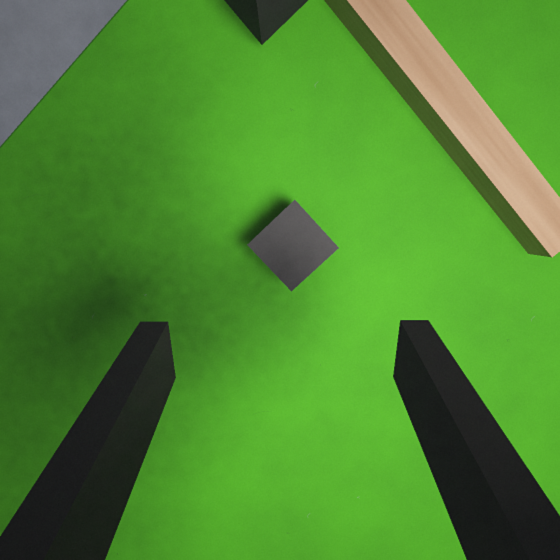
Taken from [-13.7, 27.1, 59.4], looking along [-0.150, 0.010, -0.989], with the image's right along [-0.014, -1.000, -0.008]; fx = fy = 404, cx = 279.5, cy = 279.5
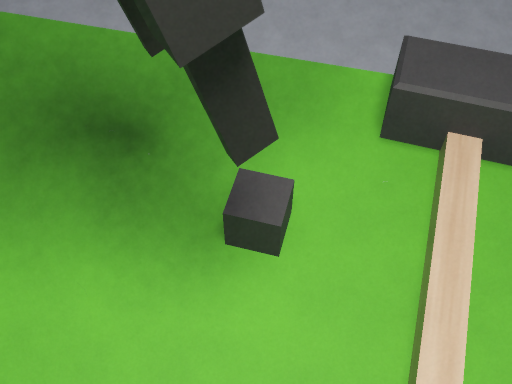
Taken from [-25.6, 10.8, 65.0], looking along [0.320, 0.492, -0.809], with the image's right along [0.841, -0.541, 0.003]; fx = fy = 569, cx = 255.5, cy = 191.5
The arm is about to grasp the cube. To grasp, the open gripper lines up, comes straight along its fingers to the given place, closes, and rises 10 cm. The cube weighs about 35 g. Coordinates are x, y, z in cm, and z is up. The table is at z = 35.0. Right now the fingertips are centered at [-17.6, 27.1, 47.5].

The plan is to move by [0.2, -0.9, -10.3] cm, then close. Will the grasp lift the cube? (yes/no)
no

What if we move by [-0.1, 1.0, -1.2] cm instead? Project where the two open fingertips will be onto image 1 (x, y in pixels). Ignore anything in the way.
[153, 339] and [355, 338]

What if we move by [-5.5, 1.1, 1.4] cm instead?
[133, 546] and [366, 546]
